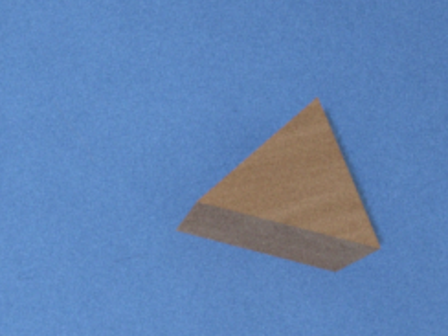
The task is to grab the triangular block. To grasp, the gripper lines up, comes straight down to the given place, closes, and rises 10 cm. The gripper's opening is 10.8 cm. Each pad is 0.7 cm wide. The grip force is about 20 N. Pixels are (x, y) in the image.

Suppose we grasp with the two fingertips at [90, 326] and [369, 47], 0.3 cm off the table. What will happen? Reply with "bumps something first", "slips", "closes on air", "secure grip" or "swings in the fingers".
secure grip
